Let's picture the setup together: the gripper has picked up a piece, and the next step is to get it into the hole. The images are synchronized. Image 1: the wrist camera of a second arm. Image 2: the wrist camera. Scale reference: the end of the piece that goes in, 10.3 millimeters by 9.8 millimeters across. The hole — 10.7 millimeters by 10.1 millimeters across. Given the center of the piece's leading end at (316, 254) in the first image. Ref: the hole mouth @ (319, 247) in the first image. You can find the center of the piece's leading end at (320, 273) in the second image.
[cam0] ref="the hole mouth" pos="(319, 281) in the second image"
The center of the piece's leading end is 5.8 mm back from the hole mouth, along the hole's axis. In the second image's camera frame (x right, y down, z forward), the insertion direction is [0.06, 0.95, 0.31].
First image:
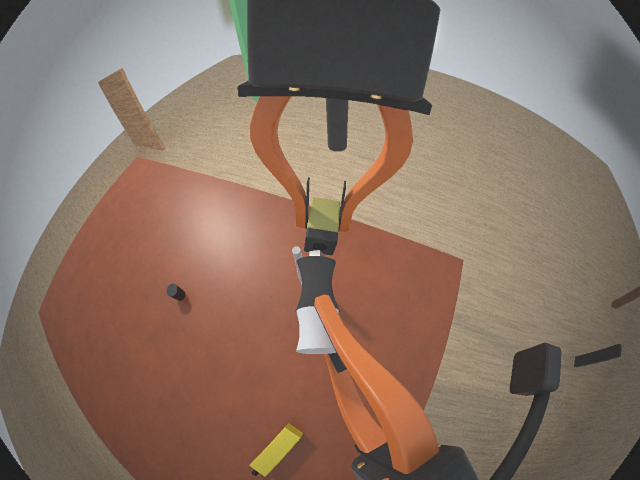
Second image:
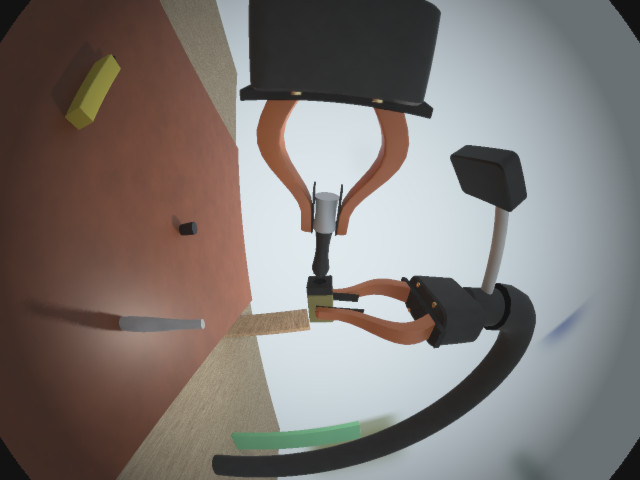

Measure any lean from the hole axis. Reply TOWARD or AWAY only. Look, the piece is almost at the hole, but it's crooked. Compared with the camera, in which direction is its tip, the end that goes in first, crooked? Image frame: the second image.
AWAY
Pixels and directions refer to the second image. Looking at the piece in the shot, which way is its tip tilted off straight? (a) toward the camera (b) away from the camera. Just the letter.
b
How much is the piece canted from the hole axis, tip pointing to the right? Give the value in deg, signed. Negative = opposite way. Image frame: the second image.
-8
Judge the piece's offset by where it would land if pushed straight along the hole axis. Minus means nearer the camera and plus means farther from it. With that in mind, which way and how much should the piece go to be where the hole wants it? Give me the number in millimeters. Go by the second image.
-1.8 mm
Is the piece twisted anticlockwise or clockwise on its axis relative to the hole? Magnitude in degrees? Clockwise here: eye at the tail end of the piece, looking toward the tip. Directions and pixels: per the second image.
0°
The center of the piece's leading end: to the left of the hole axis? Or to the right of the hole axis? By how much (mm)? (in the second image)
0.6 mm right
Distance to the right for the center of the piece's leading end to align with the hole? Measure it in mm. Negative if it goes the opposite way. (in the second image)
-0.6
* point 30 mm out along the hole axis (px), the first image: (314, 291)
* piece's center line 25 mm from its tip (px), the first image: (317, 290)
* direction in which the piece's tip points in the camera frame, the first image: [-0.03, -0.78, 0.62]
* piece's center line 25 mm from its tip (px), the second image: (322, 243)
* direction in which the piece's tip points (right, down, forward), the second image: [-0.08, 0.90, 0.42]
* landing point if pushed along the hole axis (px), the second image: (320, 279)
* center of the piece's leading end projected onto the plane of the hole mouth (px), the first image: (317, 246)
